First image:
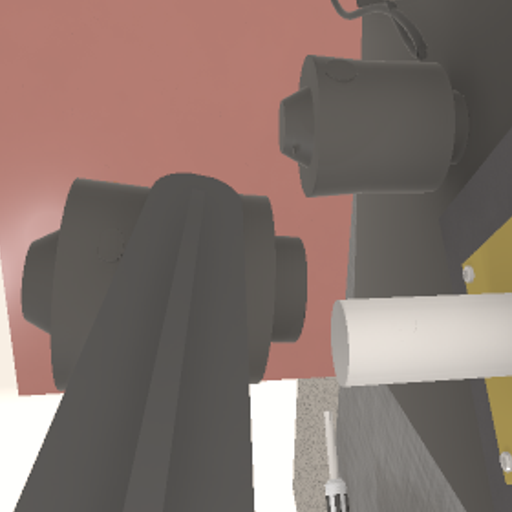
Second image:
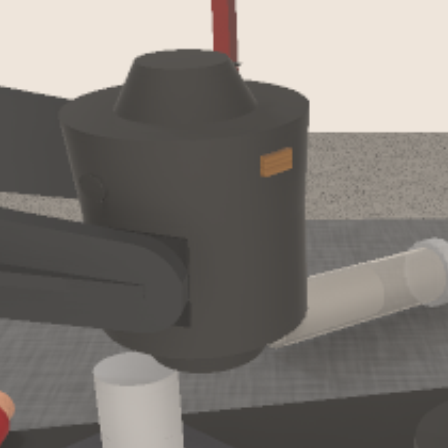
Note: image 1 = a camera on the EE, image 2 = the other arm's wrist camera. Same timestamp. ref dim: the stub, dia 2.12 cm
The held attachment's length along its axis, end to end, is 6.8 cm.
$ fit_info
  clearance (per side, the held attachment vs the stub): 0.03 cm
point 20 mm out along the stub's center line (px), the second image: [128, 294]
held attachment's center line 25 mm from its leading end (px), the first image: [204, 286]
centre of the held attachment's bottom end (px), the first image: [296, 289]
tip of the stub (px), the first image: [339, 342]

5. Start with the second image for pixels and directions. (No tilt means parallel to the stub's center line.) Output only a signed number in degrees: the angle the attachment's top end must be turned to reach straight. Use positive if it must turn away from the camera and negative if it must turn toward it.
5

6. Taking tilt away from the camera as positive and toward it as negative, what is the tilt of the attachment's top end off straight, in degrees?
-5°
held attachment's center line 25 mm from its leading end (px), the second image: [199, 251]

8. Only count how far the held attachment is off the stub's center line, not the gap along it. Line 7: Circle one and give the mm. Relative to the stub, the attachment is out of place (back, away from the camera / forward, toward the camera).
Forward, toward the camera, 8 mm

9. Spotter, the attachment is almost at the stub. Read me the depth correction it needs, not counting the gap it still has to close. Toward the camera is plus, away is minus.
-8 mm

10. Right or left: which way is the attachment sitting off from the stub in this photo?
right

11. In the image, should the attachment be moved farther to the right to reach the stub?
No
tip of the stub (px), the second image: [135, 367]
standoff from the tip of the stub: 8 mm
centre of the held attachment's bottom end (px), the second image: [208, 344]
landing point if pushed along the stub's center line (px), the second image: [210, 375]
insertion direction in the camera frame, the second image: [-0.01, 0.89, 0.46]
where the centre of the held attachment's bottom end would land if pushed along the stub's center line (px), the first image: [326, 288]

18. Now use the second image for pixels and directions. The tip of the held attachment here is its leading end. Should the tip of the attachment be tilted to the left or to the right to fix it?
The tip should be tilted to the left.

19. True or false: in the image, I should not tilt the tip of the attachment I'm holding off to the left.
False

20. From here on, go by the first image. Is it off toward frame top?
Yes

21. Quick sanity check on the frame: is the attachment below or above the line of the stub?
Above
